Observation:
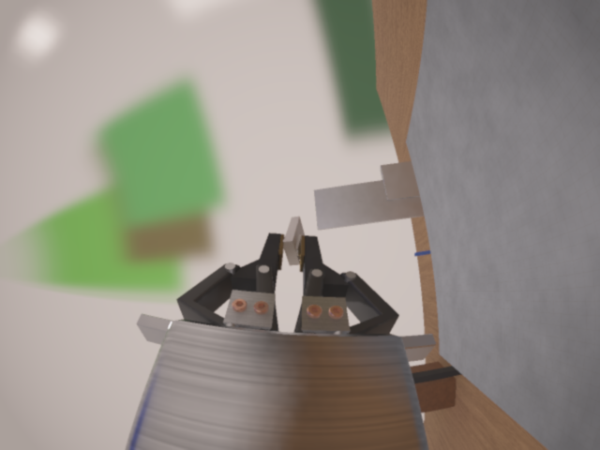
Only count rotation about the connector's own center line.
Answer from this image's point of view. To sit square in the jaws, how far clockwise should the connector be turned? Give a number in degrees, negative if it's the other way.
18
